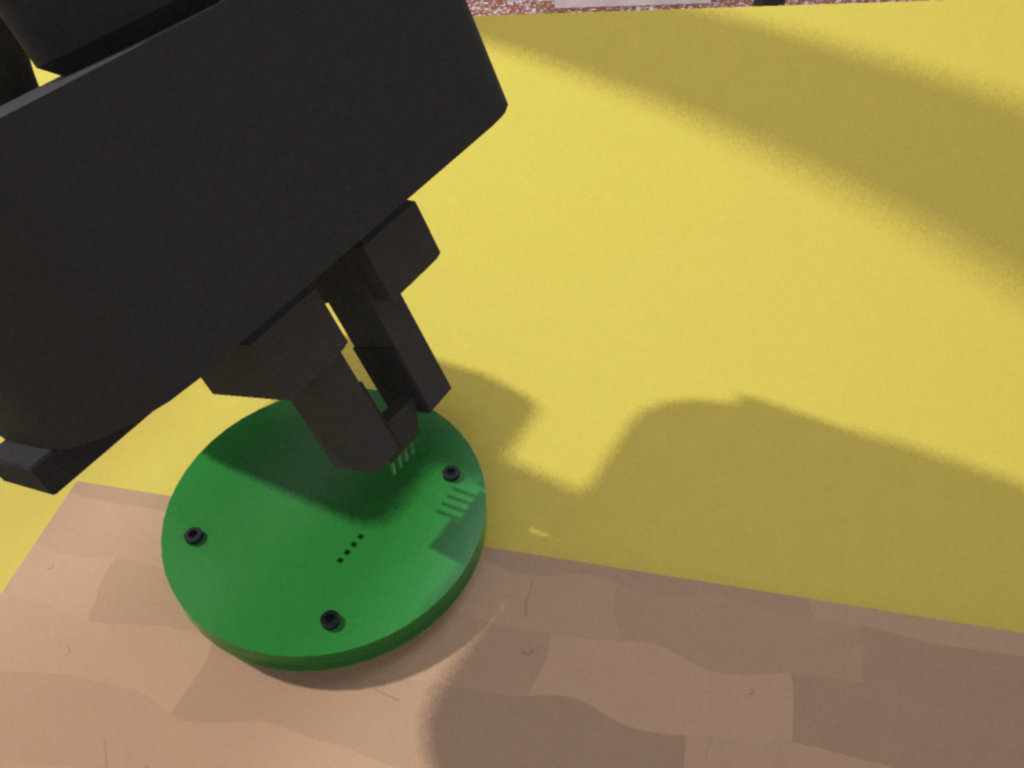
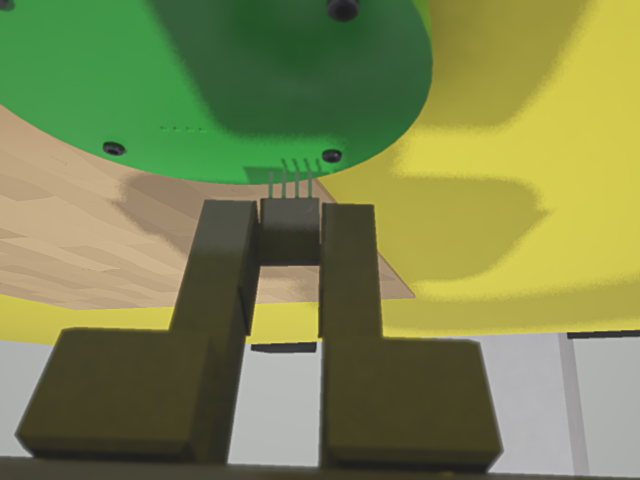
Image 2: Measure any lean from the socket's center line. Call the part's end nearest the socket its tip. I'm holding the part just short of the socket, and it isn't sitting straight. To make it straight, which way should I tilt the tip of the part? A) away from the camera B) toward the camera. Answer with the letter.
B
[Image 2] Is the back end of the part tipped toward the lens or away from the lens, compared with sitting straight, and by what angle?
Toward the lens, 3°
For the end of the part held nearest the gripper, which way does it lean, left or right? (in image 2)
right
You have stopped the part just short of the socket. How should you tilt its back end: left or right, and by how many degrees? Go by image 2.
Left, 2°
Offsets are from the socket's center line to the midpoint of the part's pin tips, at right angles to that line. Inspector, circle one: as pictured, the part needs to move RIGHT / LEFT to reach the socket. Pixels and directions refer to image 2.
Left
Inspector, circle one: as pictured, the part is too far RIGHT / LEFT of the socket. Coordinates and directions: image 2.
Right
